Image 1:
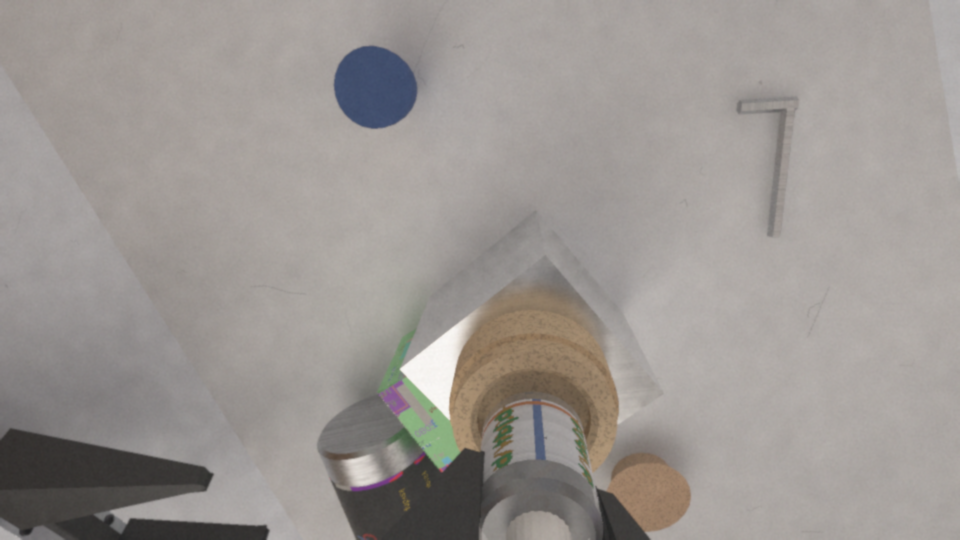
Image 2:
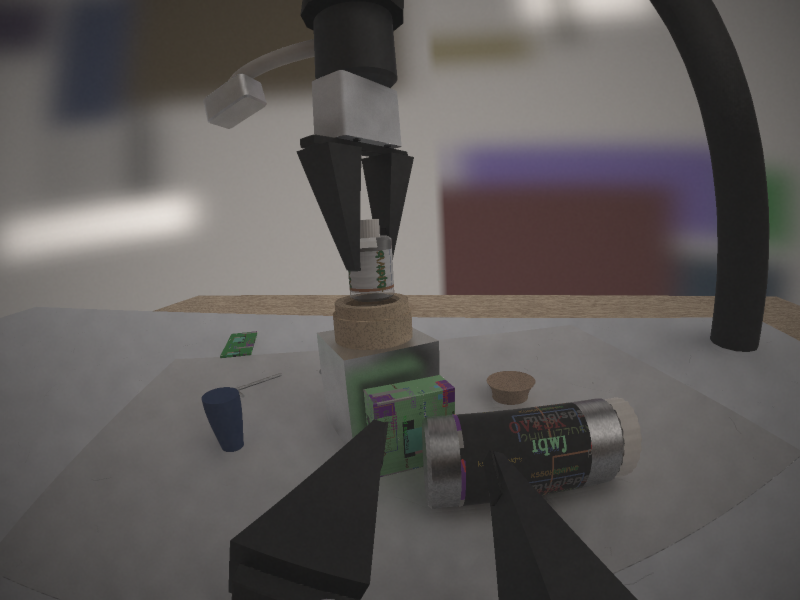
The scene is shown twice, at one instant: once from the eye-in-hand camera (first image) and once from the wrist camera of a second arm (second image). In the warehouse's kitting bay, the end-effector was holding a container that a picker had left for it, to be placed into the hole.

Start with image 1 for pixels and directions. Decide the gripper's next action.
It's lined up and straight, so slide it straight in.
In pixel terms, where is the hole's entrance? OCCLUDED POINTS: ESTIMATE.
[533, 425]
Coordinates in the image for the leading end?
[532, 431]
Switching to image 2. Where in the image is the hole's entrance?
[371, 299]
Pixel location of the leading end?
[372, 297]
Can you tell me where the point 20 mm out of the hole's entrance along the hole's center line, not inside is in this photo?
[369, 271]
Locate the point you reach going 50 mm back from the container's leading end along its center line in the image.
[367, 224]
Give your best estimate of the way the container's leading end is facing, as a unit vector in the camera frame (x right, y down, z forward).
[0.05, 0.97, 0.22]
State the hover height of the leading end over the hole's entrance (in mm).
1.7 mm
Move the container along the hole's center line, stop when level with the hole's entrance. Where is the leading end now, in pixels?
[372, 299]
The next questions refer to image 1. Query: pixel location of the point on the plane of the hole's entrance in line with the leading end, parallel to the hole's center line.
[532, 428]
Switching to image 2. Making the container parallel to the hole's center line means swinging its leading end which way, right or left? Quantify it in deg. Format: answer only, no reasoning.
0°
